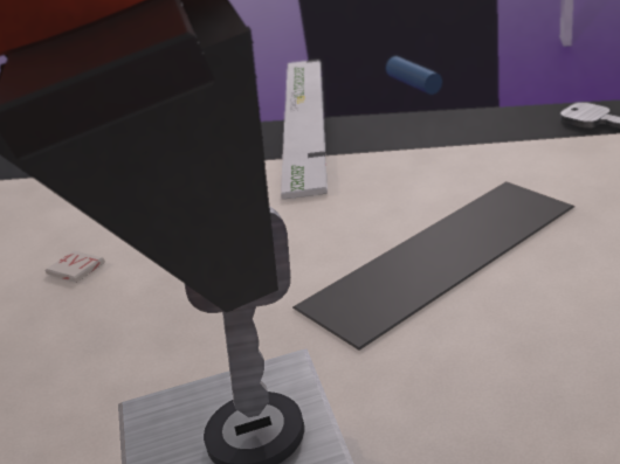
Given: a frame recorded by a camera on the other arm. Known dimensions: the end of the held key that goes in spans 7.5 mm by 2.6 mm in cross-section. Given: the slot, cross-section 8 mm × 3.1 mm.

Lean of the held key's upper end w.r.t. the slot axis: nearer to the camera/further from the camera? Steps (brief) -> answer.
Lower end at (253, 413)
20 mm back along its center line: (244, 334)
If it were straight, that would be at (233, 342)
The difference has a component of 6.0 px further from the camera
At about 2.93 px/mm, that's 6.0 / 2.93 = 2.0 mm
Its upper end leans asin(2.0 / 20) = 6° that way, so its lower end points nearer to the camera
Final answer: Further

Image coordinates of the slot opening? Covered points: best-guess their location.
(253, 425)

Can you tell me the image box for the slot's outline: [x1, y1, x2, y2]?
[234, 415, 272, 436]

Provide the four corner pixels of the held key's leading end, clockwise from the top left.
(246, 410), (257, 408), (259, 415), (248, 417)

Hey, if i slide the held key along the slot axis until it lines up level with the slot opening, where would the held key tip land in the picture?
(256, 424)

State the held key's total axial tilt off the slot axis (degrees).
9
